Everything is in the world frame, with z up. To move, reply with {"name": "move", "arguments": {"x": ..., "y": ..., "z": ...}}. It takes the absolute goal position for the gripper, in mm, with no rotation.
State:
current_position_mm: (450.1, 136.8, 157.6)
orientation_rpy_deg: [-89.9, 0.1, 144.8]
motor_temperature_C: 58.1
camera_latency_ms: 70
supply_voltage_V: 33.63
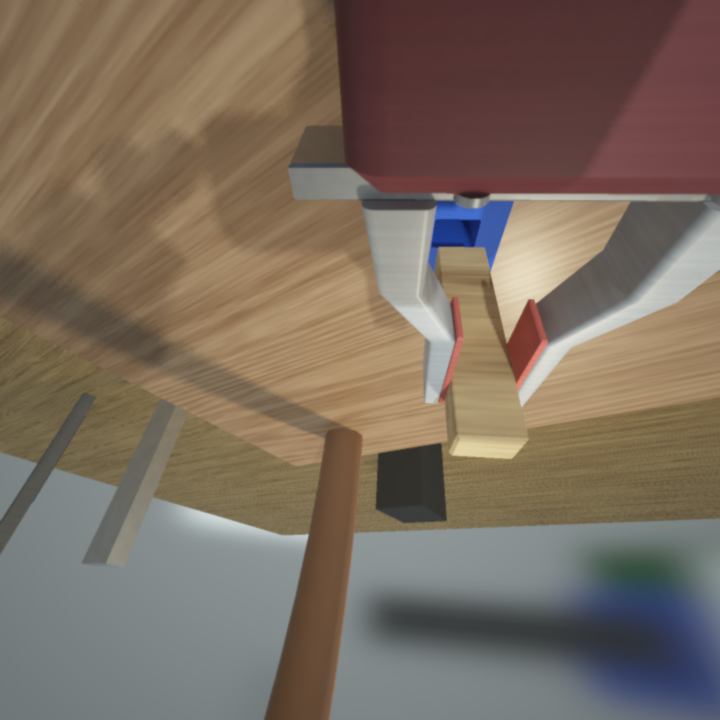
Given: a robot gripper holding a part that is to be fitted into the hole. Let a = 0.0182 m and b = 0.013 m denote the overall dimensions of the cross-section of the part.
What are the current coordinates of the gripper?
(450.1, 136.8, 157.6)
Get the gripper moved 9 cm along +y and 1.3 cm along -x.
{"name": "move", "arguments": {"x": 437.1, "y": 226.8, "z": 157.6}}
